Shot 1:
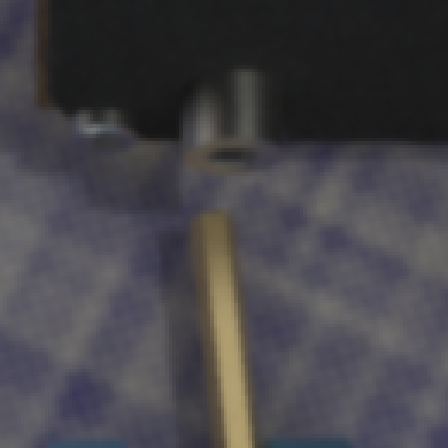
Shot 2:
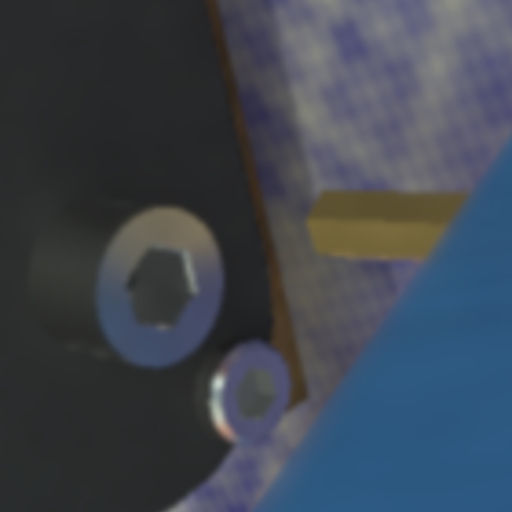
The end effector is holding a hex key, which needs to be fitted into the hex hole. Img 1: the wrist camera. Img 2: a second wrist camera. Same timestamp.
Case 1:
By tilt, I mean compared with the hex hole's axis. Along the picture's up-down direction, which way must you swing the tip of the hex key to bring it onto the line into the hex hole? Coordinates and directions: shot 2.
Upward
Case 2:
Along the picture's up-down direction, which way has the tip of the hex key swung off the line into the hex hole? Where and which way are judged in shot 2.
Downward
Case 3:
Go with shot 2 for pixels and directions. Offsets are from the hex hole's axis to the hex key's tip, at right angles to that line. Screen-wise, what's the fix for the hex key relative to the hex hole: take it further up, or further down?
Take it further down on the screen.
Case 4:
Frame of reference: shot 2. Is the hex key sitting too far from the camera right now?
Yes
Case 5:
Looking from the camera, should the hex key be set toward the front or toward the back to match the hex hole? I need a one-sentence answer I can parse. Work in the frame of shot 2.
It should be set toward the front.
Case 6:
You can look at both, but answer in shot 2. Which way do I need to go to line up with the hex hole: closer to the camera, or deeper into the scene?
Closer to the camera.
